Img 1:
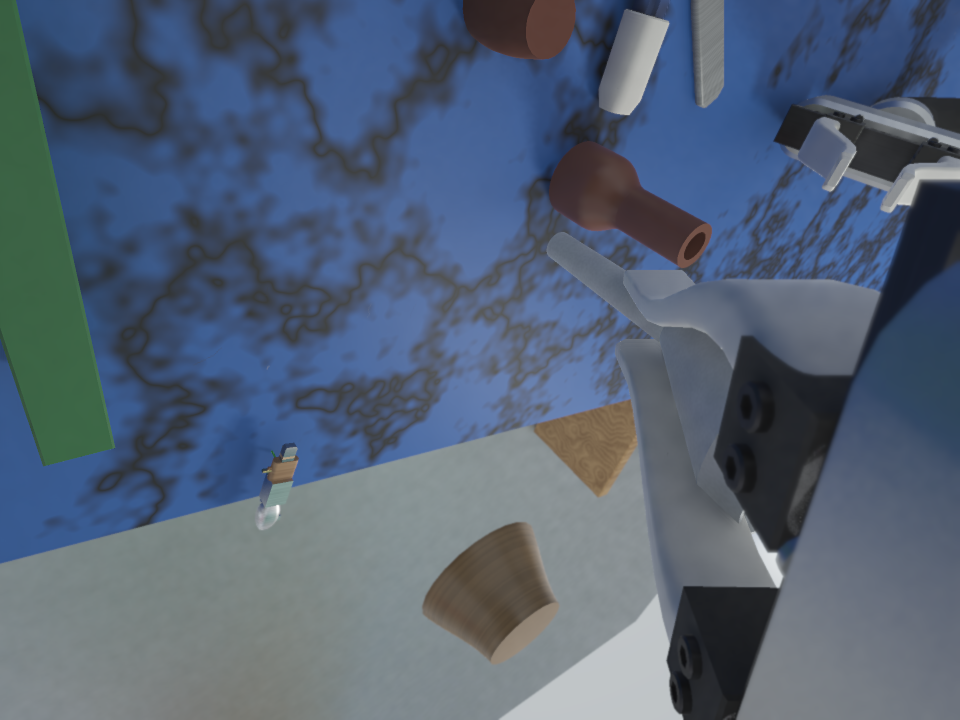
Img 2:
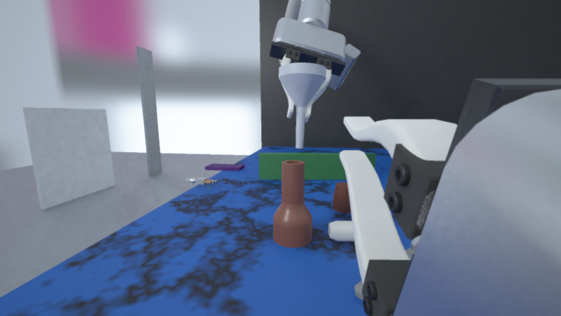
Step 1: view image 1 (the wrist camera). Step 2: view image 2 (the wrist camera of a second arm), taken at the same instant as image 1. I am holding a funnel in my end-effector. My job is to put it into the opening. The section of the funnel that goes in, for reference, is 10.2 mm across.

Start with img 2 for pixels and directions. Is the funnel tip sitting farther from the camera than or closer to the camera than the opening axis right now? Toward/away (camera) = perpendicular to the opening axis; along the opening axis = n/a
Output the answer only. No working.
farther
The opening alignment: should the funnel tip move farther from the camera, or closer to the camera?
closer
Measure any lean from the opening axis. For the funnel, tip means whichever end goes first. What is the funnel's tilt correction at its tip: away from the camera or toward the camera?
The tip needs 4° away from the camera.
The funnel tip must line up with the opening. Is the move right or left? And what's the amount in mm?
left, 5.8 mm
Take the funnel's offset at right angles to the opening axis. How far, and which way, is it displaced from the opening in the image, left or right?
5.8 mm right
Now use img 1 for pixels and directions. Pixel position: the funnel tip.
(557, 245)
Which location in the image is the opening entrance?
(694, 246)
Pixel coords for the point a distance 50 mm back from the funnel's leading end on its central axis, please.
(691, 338)
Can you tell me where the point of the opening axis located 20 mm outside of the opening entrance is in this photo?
(739, 271)
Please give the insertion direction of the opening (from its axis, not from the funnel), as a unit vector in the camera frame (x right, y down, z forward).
[-0.58, -0.58, 0.57]
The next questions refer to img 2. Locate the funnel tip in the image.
(299, 148)
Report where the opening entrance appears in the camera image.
(293, 162)
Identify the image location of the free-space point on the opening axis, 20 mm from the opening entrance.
(293, 137)
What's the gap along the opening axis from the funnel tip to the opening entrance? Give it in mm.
1.2 mm
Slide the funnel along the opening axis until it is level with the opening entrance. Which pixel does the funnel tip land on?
(299, 149)
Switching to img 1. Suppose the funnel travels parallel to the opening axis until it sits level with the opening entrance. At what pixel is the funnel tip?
(555, 243)
